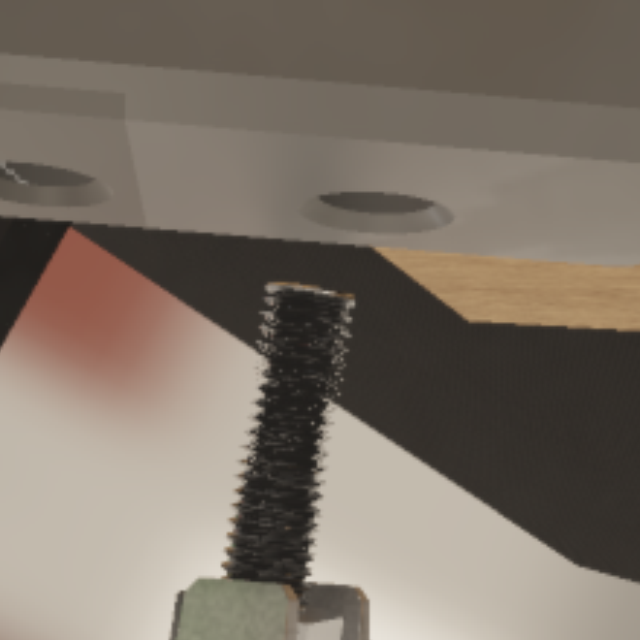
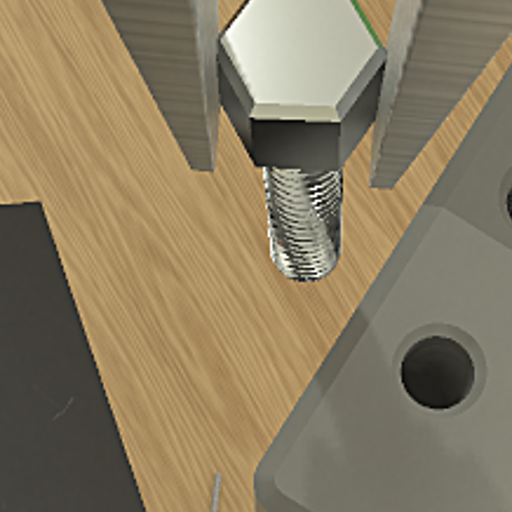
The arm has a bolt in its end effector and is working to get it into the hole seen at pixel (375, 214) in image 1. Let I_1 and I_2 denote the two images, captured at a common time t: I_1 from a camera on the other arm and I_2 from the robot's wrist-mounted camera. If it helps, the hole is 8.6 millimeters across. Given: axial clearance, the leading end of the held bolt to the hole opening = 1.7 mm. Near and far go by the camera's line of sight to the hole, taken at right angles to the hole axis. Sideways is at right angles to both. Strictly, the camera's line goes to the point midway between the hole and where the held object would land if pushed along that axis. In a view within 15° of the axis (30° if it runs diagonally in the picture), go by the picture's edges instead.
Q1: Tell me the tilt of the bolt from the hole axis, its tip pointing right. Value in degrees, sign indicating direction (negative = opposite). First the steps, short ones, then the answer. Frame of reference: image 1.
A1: Tip at (311, 289)
20 mm back along its center line: (274, 521)
If it were straight, that would be at (294, 525)
The difference has a component of 21.3 px left
At about 11.89 px/mm, that's 21.3 / 11.89 = 1.8 mm
Its back end leans asin(1.8 / 20) = 5° that way, so its tip points right
So: 5
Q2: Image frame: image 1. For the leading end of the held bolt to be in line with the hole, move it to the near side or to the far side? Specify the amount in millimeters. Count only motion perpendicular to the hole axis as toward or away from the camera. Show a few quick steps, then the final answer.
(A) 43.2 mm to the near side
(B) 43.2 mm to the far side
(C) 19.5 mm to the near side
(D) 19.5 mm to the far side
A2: Image 1: tip at (311, 289), hole at (375, 214)
Image 2: tip at (306, 251), hole at (439, 370)
Let g be the gap along the axis, d the offset away from image 1's camera, and s the offset to the right in image 1
s ≈ -4.6 mm
In image 1 it looks 6.7 mm out along the axis: 0.97 g + 0.26 d + 0.01 s = 6.7
In image 2 it looks -20.0 mm across the axis (right is positive): -0.99 d + 0.16 s = -20.0
Solving: g = 1.7 mm, d = 19.5 mm
So: C
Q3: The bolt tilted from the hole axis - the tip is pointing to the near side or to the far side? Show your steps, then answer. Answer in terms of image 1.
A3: If it were straight, the bolt would be seen about 78° from end-on
It's seen about 85° from end-on
Its back end leans 85 - 78 = 7° to the far side, so its tip points to the near side
So: Near side
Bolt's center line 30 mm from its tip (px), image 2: (300, 83)
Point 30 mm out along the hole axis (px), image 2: (500, 288)
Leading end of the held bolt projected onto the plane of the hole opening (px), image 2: (305, 256)
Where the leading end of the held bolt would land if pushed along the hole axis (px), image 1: (312, 270)
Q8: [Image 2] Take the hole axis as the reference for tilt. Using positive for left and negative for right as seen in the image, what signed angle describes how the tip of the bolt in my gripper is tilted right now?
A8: -6°
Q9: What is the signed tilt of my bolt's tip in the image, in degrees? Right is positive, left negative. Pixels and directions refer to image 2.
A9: 6°
